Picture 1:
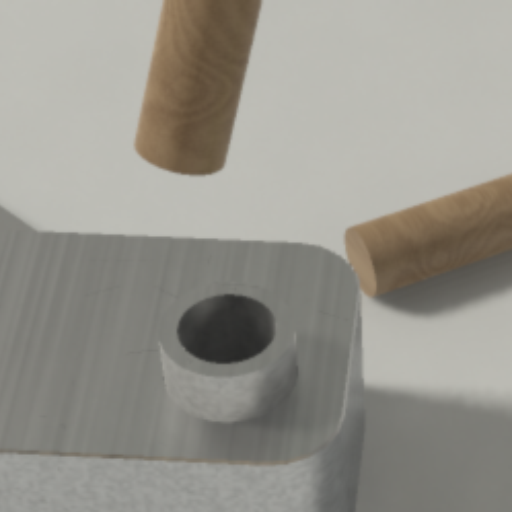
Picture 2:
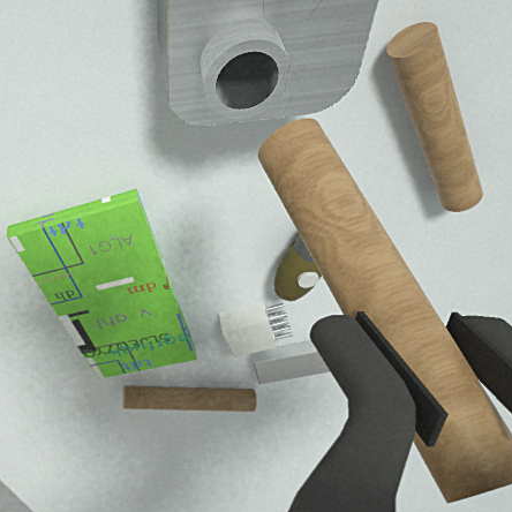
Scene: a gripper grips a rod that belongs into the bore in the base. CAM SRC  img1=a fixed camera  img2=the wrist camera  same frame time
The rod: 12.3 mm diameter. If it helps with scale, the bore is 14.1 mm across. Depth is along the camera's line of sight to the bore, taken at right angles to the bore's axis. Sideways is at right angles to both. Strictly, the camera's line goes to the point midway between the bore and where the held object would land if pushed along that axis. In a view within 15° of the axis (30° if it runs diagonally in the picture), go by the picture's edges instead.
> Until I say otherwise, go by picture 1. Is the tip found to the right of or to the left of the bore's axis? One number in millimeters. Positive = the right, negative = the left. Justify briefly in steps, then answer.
Tip at [179, 153], bore at [226, 328]
Gap along the axis ≈ 29.7 mm
Pushed straight in, it lands at [197, 315]
Its miss has a component of 27.8 px to the left
Scale that way ≈ 7.07 px/mm
Offset = 27.8 / 7.07 = 3.9 mm
Final answer: -3.9
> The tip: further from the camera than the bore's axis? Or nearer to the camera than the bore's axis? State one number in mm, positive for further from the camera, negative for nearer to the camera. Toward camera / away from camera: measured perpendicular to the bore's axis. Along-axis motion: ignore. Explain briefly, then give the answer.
Picture 1: tip at [179, 153], bore at [226, 328]
Picture 2: tip at [288, 142], bore at [246, 81]
Let g be the gap along the axis, d the offset away from picture 1's camera, and s the offset to the right in picture 1
s ≈ -3.9 mm
In picture 1 it looks 23.7 mm out along the axis: 0.72 g + 0.7 d + 0.01 s = 23.7
In picture 2 it looks 3.9 mm across the axis (right is positive): 0.99 d - 0.15 s = 3.9
Solving: g = 29.7 mm, d = 3.3 mm
Final answer: 3.3
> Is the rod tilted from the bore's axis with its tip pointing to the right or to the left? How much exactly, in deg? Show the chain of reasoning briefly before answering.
Tip at [179, 153]
20 mm back along its center line: [209, 13]
If it were straight, that would be at [166, 29]
The difference has a component of 45.0 px to the right
At about 7.92 px/mm, that's 45.0 / 7.92 = 5.7 mm
Its back end leans asin(5.7 / 20) = 17° that way, so its tip points to the left
Final answer: 17 degrees left
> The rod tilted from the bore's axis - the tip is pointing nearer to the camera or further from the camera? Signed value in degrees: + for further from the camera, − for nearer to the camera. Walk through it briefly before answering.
If it were straight, the rod would be seen about 50° from end-on
It's seen about 64° from end-on
Its back end leans 64 - 50 = 14° further from the camera, so its tip points nearer to the camera
Final answer: -14
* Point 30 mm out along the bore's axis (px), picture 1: [211, 165]
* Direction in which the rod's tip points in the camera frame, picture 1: [-0.25, 0.81, 0.53]
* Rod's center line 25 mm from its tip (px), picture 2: [349, 247]
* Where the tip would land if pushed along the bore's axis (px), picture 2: [260, 61]
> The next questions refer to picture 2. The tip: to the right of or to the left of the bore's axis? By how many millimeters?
4.0 mm right
